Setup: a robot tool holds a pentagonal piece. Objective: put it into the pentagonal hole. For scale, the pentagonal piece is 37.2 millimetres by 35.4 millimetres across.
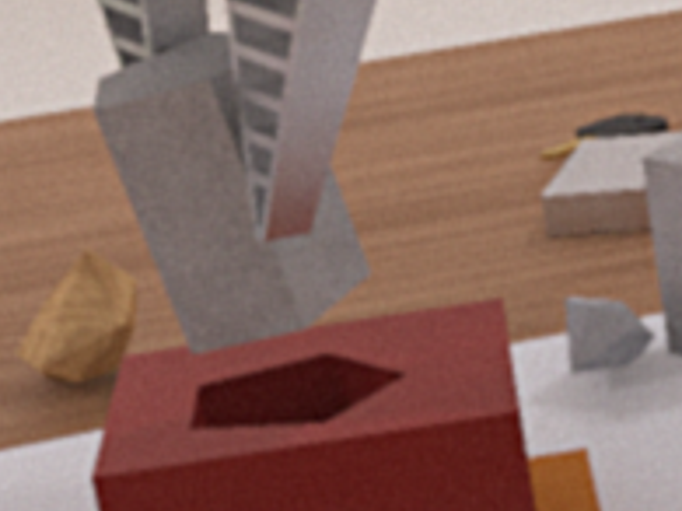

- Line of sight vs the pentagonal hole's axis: 72°
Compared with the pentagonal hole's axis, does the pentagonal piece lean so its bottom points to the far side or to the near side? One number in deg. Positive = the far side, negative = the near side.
2
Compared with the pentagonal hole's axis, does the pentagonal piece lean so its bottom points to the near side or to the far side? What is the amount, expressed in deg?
Far side, 2°
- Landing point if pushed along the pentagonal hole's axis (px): (290, 404)
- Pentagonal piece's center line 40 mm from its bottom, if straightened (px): (234, 100)
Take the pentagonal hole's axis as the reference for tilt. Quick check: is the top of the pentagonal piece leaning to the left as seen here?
Yes.
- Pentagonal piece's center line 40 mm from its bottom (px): (196, 112)
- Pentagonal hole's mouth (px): (289, 392)
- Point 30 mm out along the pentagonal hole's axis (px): (262, 243)
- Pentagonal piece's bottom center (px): (272, 307)
